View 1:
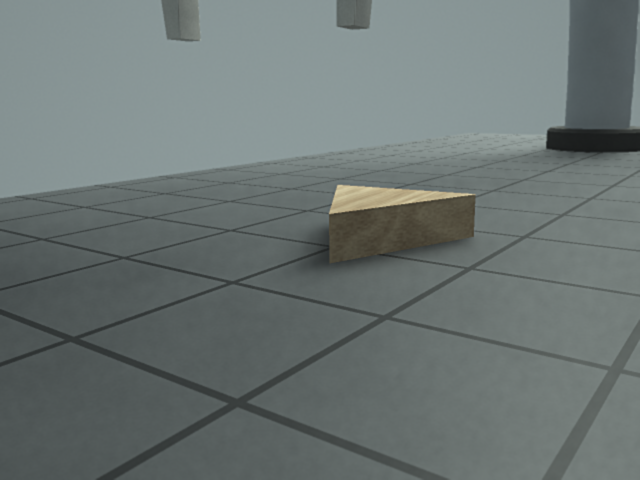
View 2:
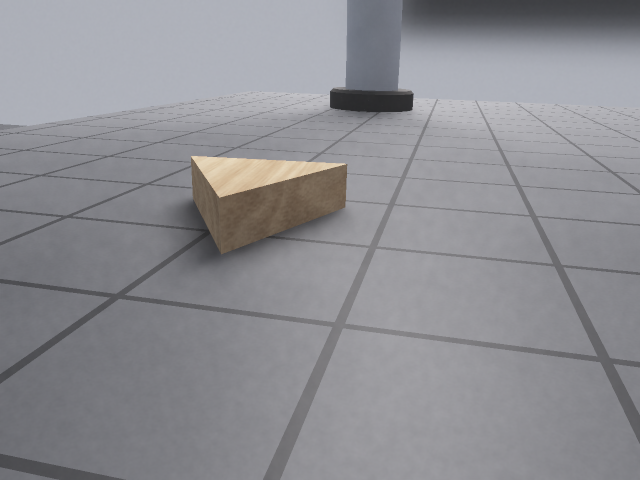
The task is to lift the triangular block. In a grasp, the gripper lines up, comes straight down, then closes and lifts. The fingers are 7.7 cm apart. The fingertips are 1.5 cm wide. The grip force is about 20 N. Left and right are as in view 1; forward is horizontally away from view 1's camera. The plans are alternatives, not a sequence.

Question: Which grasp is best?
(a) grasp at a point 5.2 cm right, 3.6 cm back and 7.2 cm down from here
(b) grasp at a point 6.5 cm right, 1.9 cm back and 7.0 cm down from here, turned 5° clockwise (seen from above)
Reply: (a)

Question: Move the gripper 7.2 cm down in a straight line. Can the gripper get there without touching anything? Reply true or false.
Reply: false

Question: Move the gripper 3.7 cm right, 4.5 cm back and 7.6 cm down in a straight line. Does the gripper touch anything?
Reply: Yes.
